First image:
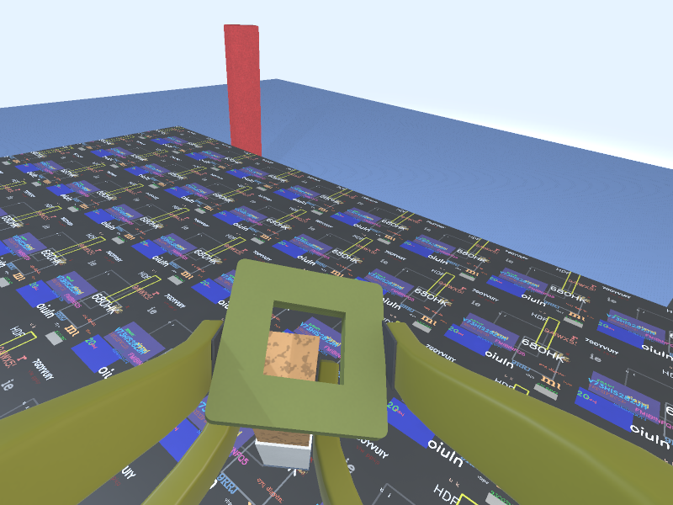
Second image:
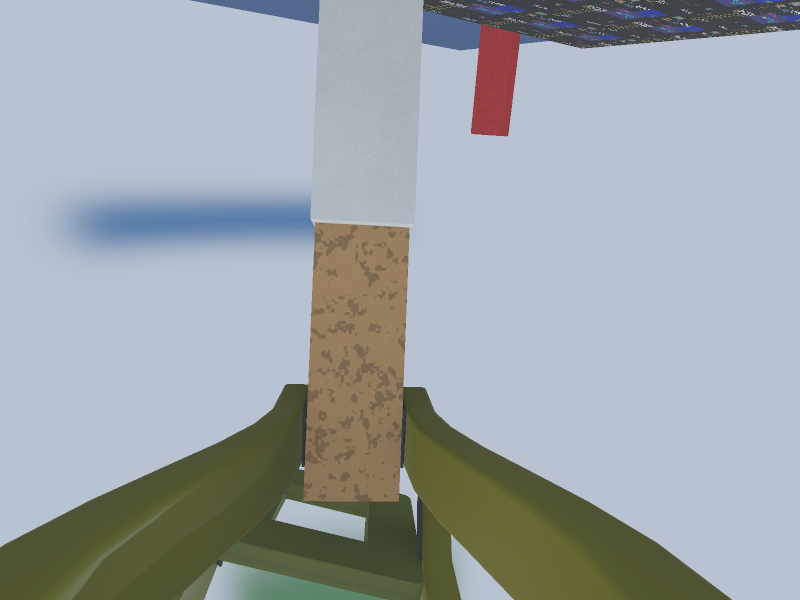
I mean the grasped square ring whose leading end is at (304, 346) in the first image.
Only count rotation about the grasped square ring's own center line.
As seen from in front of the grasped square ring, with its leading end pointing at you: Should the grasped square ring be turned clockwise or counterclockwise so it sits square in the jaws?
clockwise

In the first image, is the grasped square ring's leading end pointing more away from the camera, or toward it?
away

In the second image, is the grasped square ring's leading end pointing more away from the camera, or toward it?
toward

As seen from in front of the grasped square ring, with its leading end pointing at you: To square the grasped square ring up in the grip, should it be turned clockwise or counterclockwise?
clockwise

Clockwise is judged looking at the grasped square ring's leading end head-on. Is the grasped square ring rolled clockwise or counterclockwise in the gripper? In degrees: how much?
counterclockwise, 3°

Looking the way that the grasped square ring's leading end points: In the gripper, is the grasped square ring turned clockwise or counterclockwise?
clockwise
